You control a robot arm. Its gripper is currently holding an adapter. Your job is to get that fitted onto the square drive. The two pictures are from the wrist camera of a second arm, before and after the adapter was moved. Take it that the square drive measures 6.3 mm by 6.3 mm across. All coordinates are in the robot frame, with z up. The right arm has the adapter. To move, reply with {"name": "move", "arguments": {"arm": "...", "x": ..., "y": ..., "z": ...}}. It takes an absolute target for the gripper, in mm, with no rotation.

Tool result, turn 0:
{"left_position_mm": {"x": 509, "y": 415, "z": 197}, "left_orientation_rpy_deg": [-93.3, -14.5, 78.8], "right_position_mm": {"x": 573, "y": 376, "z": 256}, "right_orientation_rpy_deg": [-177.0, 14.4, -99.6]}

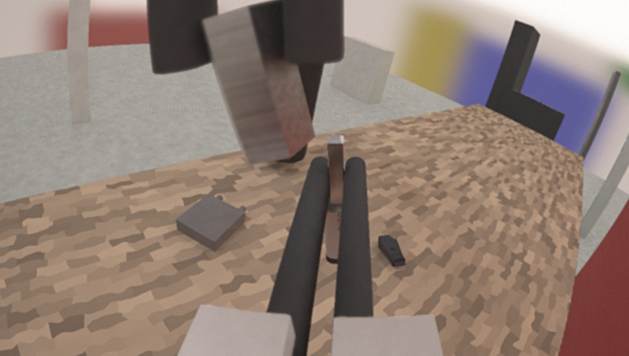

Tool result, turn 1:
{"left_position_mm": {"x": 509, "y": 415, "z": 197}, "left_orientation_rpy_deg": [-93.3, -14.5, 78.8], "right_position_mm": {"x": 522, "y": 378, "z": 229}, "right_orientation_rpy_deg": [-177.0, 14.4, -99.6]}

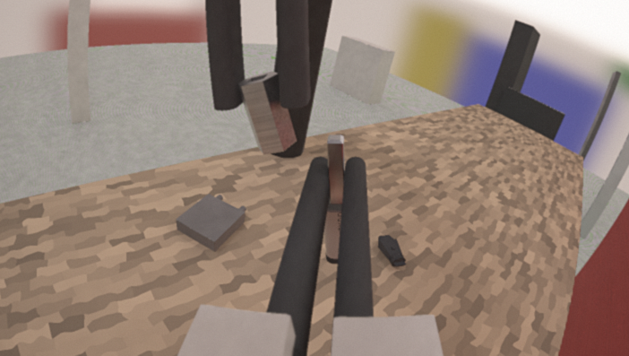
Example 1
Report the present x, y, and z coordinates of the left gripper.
{"x": 509, "y": 415, "z": 197}

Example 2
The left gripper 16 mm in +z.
{"name": "move", "arguments": {"arm": "left", "x": 509, "y": 415, "z": 213}}
